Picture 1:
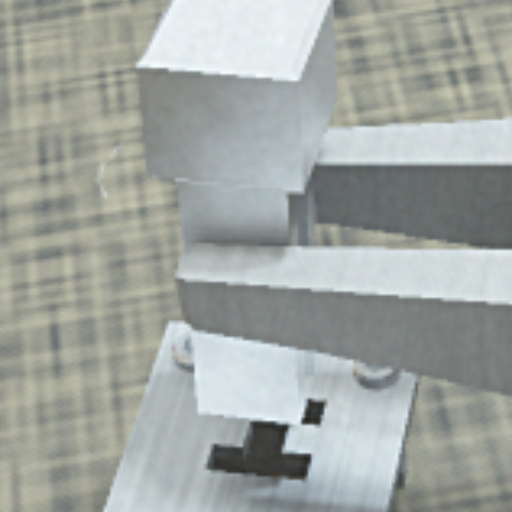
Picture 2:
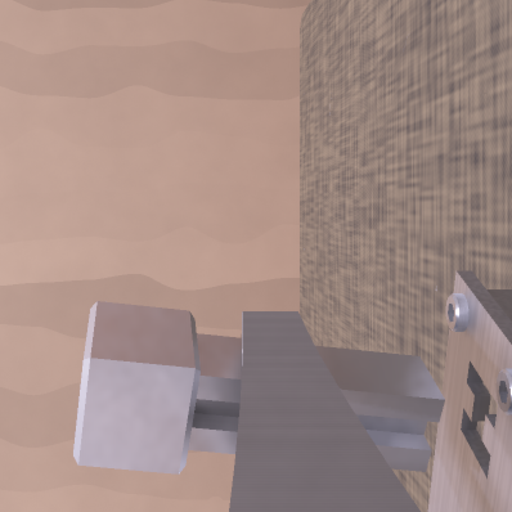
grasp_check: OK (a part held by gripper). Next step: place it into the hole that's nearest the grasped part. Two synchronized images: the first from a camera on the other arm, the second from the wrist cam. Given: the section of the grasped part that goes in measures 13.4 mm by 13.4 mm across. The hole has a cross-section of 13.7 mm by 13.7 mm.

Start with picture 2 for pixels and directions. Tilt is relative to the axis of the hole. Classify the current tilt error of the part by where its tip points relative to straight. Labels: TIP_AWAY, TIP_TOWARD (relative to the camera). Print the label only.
TIP_AWAY
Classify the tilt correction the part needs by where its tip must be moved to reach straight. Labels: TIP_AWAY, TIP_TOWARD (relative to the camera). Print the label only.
TIP_TOWARD
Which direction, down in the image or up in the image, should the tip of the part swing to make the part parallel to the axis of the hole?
up
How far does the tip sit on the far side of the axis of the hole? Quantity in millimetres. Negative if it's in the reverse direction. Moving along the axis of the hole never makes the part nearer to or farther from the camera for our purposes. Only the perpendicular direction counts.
-0.6
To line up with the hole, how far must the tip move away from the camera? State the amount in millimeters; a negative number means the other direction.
0.6
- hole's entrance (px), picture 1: (266, 435)
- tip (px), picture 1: (260, 383)
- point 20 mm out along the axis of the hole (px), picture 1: (249, 334)
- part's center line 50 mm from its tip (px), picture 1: (239, 65)
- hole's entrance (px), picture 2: (478, 417)
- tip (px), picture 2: (422, 412)
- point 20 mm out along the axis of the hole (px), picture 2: (356, 417)
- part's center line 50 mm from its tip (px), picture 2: (119, 382)
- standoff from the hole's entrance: 9.2 mm
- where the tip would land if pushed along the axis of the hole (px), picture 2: (478, 412)
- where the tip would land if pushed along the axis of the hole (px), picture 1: (268, 429)
